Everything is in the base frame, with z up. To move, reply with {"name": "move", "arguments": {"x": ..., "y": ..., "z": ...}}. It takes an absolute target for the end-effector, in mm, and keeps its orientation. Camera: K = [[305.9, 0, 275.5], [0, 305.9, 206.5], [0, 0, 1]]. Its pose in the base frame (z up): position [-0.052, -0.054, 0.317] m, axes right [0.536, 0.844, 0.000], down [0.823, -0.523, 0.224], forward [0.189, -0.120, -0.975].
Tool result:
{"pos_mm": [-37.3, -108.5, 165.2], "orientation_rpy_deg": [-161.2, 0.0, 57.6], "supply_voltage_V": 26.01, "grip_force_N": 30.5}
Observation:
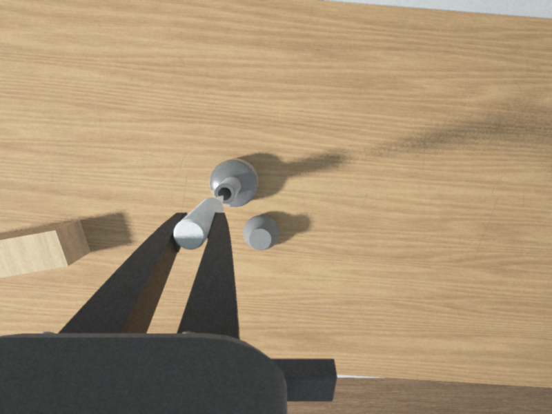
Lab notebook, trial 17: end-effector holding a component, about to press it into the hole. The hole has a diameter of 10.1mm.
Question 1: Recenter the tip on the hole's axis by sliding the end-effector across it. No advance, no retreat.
{"name": "move", "arguments": {"x": -37.5, "y": -108.3, "z": 165.2}}
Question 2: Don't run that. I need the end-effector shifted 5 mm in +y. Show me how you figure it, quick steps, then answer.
Now at [-37.3, -108.5, 165.2]
Move by [0.0, 5.0, 0.0]
x: -37.3 + 0.0 = -37.3
y: -108.5 + 5.0 = -103.5
z: 165.2 + 0.0 = 165.2
Answer: {"name": "move", "arguments": {"x": -37.3, "y": -103.5, "z": 165.2}}
